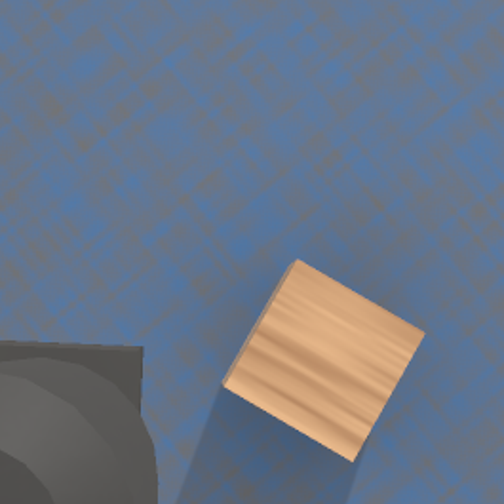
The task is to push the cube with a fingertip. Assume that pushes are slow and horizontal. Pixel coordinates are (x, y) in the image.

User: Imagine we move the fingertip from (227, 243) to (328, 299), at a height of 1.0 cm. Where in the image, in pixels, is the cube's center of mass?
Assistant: (318, 358)

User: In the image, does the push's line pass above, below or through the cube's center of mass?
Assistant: Above it

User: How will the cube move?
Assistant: It slides, and turns clockwise by about 35° (seen from above).
